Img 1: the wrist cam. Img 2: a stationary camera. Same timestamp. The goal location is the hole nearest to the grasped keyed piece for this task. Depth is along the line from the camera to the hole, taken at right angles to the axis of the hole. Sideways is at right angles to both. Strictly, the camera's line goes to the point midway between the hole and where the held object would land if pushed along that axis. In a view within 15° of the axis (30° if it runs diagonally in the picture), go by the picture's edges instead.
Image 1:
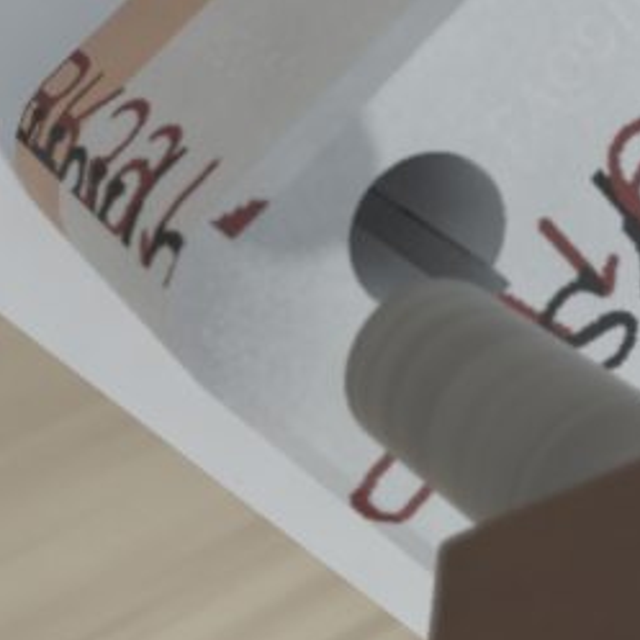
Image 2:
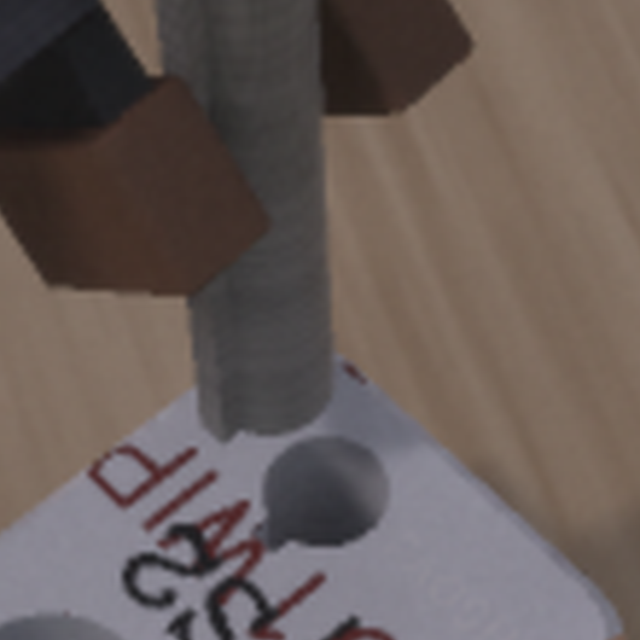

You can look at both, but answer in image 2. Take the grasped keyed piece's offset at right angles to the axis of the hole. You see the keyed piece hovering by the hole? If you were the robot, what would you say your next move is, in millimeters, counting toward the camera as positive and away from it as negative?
+5 mm
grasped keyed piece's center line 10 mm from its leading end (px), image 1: (501, 417)
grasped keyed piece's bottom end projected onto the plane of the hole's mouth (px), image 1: (359, 309)
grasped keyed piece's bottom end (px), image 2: (271, 383)
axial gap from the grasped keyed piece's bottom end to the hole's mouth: 10 mm
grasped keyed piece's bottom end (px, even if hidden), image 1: (423, 360)
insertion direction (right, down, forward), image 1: [-0.56, -0.31, 0.77]
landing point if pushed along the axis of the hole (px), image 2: (274, 443)
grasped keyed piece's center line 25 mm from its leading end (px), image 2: (260, 237)
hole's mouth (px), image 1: (429, 234)
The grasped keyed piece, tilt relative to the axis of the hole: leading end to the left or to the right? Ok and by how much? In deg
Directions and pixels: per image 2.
1° right
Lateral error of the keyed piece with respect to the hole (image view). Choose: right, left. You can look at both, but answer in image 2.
Left
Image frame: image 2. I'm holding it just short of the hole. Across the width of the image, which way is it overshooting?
To the left.
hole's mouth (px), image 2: (325, 491)
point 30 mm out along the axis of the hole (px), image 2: (319, 309)
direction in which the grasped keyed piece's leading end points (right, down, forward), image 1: [-0.60, -0.31, 0.73]
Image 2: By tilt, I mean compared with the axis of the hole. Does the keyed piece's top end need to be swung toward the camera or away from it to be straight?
The top end needs to be swung away from the camera.
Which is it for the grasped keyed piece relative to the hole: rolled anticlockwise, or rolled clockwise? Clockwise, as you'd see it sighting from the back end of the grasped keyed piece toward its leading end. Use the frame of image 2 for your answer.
anticlockwise
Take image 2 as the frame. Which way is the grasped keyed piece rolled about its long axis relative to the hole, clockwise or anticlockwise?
anticlockwise
